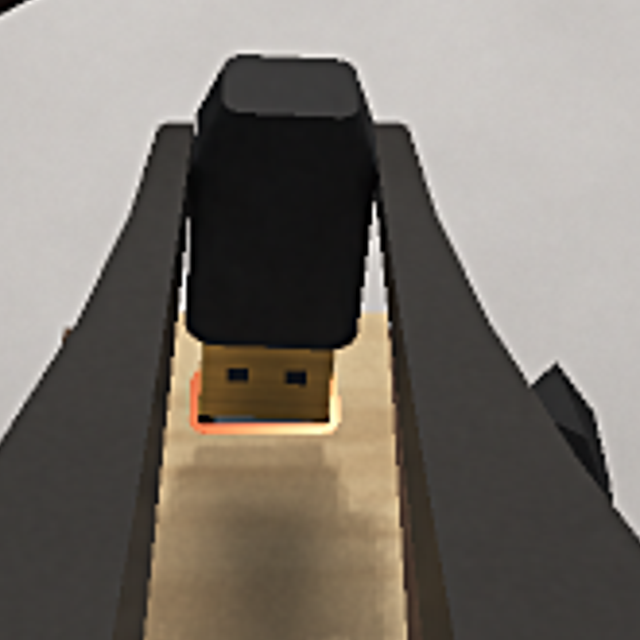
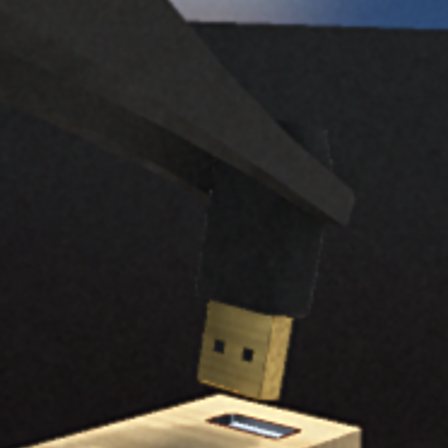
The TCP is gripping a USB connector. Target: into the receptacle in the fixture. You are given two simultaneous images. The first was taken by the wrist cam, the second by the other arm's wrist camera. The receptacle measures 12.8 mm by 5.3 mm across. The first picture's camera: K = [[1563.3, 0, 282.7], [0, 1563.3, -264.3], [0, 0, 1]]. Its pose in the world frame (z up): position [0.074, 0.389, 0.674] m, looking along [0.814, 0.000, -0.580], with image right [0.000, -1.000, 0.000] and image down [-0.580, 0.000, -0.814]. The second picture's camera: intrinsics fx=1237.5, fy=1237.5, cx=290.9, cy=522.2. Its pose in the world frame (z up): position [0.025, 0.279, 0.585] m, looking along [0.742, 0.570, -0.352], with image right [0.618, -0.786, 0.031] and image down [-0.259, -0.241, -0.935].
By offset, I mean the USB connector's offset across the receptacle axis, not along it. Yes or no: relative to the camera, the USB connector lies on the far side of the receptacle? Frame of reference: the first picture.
No
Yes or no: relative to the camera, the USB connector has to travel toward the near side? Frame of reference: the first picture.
No
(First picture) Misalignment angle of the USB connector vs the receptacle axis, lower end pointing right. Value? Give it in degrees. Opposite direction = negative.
-4
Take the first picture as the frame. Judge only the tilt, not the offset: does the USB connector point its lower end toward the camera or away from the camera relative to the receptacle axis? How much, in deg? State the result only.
Toward, 9°
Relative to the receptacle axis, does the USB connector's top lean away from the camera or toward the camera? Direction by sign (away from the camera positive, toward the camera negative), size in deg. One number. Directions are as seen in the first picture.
9
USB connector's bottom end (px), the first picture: (263, 399)
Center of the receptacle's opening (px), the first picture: (264, 400)
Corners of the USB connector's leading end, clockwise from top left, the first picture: (199, 377), (326, 382), (328, 422), (197, 417)
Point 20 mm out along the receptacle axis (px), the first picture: (262, 273)
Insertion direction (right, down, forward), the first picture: [0.00, 0.81, 0.58]
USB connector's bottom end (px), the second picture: (237, 389)
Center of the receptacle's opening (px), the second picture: (253, 425)
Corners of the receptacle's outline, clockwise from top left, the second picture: (208, 420), (231, 413), (298, 430), (275, 438)
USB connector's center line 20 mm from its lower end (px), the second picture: (260, 249)
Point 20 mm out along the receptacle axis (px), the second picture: (255, 289)
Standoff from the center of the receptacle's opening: 6 mm
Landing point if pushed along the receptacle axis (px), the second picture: (236, 430)
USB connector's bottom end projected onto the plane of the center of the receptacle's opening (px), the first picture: (263, 436)
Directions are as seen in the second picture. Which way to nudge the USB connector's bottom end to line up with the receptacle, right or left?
Right
